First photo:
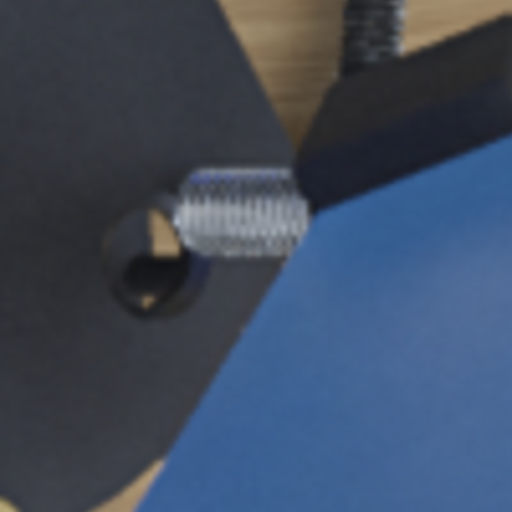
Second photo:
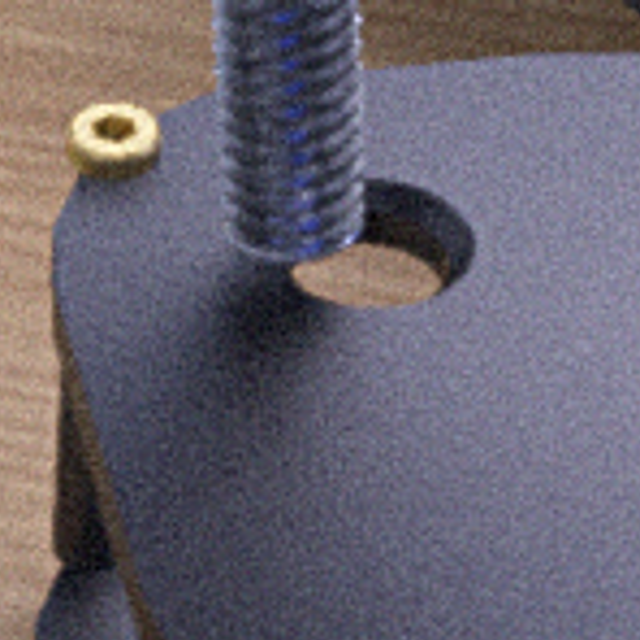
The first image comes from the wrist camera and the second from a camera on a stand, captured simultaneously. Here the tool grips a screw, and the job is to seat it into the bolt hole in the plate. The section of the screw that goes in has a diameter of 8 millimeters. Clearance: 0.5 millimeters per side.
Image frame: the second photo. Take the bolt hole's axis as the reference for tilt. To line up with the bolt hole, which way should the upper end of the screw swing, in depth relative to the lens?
Toward the lens
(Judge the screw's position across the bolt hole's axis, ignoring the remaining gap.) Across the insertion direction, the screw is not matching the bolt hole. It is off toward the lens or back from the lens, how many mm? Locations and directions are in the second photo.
Toward the lens, 3 mm.
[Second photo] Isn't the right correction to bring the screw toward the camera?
No
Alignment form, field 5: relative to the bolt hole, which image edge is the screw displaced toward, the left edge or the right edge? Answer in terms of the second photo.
Left edge
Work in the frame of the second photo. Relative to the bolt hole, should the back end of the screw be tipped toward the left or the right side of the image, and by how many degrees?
Toward the right side, 6 degrees
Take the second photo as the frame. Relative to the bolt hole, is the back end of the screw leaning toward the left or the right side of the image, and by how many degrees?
Toward the left side, 6 degrees
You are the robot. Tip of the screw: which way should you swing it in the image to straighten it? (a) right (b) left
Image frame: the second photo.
b
